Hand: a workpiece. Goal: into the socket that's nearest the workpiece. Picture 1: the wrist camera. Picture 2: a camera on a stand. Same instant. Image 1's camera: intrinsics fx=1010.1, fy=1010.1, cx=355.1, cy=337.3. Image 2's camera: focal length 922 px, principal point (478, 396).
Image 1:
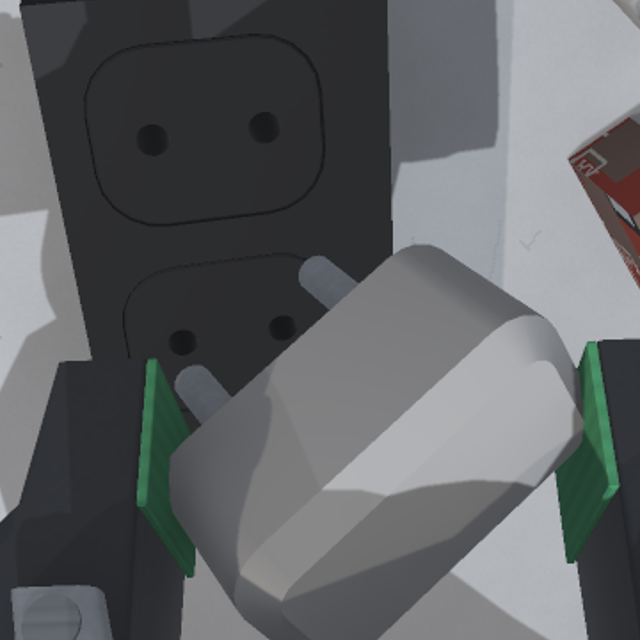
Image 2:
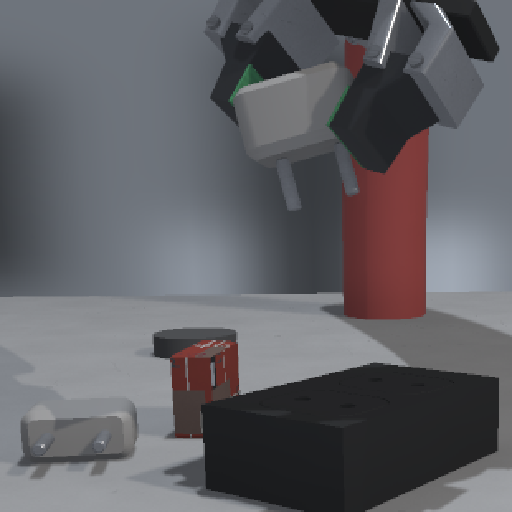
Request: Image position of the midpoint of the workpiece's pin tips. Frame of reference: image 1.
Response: (252, 325)

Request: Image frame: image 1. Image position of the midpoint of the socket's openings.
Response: (209, 133)

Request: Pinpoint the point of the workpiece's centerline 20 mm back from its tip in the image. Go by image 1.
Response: (337, 409)

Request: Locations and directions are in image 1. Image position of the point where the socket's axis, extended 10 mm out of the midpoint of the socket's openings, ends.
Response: (214, 154)

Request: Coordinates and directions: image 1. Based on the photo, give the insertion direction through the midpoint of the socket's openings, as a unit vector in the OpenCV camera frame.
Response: [-0.21, -0.50, 0.84]

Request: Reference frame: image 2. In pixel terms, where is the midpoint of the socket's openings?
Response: (324, 402)

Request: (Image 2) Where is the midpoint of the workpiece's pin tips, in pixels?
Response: (324, 201)

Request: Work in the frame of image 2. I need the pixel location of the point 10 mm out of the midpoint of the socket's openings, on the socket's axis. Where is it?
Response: (323, 372)

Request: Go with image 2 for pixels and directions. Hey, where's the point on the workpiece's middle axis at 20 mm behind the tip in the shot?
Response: (307, 139)

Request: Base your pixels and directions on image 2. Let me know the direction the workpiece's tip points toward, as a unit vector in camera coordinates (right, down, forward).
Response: [0.25, 0.97, 0.03]

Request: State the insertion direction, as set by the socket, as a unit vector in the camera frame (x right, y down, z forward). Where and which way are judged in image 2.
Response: [-0.01, 0.98, 0.21]

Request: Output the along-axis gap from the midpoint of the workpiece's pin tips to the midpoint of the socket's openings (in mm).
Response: 64.1

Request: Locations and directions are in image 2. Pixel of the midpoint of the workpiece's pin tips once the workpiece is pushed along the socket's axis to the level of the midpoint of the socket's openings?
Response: (329, 401)

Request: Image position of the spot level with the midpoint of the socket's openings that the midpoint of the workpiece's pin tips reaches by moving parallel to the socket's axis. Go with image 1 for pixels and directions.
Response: (204, 142)

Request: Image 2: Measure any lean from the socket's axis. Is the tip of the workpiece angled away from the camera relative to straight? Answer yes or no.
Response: no

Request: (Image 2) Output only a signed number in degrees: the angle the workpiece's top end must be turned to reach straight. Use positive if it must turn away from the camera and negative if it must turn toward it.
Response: -13

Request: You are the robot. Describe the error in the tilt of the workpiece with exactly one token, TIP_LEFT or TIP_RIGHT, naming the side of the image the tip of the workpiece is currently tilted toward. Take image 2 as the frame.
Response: TIP_RIGHT

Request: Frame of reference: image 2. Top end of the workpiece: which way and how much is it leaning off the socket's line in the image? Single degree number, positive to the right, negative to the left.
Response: -13°

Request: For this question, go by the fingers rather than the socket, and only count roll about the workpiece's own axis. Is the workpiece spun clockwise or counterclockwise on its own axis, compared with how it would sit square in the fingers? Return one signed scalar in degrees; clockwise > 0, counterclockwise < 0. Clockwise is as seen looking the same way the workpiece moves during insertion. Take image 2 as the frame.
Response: -28

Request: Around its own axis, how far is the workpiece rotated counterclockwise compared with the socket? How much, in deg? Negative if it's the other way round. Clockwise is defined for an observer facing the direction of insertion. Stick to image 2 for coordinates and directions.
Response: 29

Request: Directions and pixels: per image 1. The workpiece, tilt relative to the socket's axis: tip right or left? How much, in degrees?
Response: 18° left
